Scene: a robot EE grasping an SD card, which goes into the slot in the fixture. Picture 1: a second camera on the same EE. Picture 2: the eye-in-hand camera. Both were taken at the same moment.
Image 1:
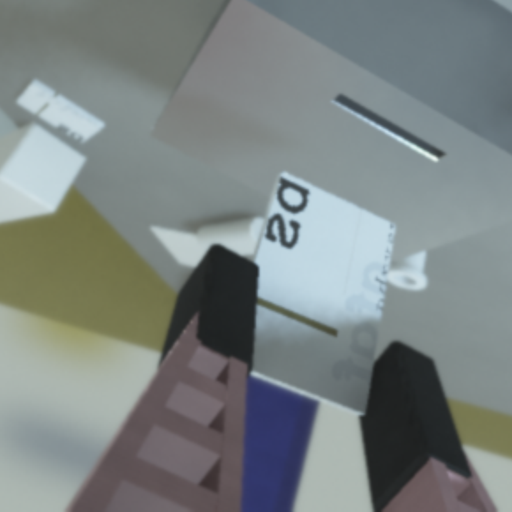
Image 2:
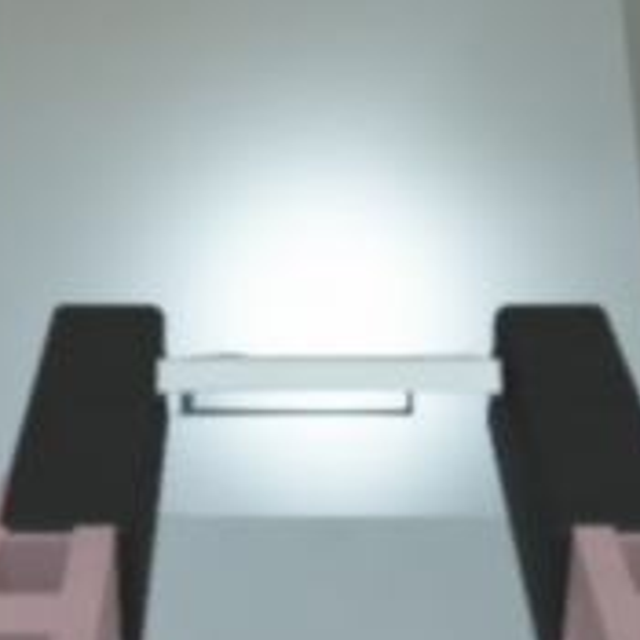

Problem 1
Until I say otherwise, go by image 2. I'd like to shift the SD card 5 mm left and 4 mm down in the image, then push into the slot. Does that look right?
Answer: Not yet. Swing the SD card's tail end 3 deg right, pivoting on its leading end. Then make that move, and guide it straight in.
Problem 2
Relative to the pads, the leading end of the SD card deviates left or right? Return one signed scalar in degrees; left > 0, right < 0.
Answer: -5
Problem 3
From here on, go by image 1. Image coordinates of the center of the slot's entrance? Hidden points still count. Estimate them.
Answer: [390, 128]
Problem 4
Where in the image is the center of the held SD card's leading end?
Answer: [337, 199]
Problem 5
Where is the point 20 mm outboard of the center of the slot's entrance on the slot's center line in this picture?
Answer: [368, 219]
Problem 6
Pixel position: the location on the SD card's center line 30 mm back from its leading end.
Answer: [297, 375]
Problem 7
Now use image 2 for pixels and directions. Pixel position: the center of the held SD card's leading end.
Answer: [343, 364]
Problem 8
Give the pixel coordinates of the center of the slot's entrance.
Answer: [296, 399]
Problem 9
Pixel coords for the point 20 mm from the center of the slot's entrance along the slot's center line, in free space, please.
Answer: [290, 411]
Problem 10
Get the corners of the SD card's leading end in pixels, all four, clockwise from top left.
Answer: [218, 351], [470, 352], [471, 376], [217, 375]
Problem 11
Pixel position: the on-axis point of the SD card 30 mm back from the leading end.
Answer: [327, 375]
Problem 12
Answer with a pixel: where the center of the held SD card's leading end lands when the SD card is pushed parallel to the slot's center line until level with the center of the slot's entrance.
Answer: [341, 359]
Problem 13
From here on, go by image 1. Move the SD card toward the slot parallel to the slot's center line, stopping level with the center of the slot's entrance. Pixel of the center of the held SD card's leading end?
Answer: [358, 124]
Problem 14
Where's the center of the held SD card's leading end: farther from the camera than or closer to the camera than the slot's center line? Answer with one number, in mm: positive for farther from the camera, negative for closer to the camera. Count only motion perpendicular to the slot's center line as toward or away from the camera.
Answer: 2
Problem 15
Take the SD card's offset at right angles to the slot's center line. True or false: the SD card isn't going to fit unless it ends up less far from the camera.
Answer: True
